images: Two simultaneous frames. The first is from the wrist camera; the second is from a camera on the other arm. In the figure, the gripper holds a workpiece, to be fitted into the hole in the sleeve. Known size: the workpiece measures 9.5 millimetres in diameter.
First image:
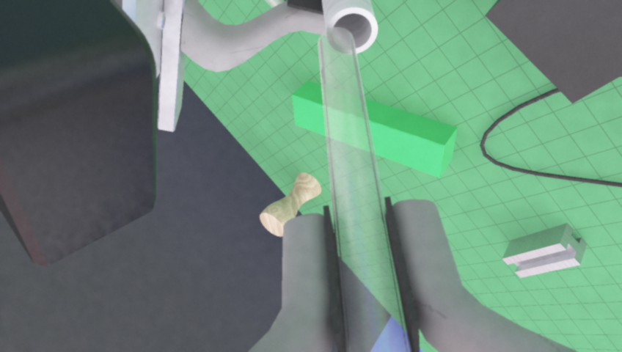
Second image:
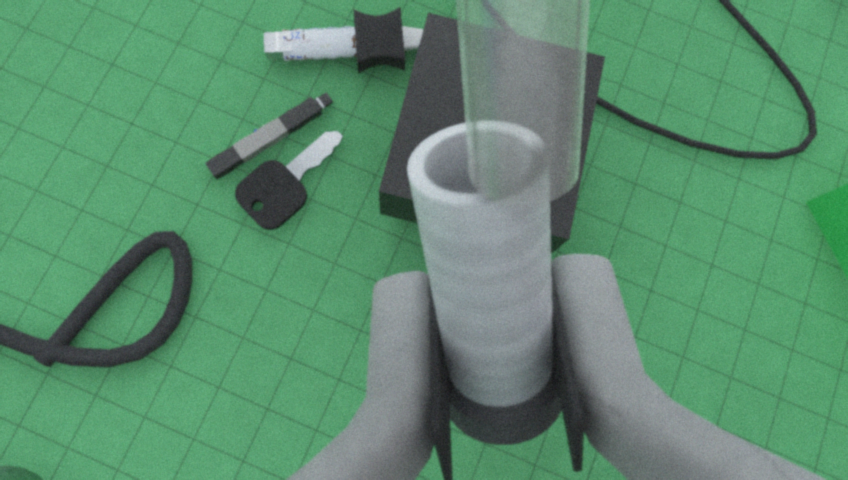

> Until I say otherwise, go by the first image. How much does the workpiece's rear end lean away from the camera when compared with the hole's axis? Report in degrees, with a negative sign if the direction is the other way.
2
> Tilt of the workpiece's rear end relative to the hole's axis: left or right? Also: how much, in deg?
left, 1°
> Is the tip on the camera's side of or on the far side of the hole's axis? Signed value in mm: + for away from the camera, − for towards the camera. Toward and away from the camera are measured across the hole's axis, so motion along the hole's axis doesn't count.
2.1
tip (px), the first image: (335, 43)
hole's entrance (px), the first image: (352, 31)
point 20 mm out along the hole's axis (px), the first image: (361, 76)
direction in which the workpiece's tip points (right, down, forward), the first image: [-0.04, -0.74, 0.67]
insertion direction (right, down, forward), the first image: [-0.04, -0.72, 0.70]
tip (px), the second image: (523, 171)
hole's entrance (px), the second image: (476, 159)
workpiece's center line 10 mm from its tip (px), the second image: (522, 68)
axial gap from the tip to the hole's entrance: 0.3 mm
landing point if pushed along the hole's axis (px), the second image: (523, 174)
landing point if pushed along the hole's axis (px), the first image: (335, 42)
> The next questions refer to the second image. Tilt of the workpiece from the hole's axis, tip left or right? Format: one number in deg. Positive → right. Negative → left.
-2
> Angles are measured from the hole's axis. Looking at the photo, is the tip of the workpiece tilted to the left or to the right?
To the left.
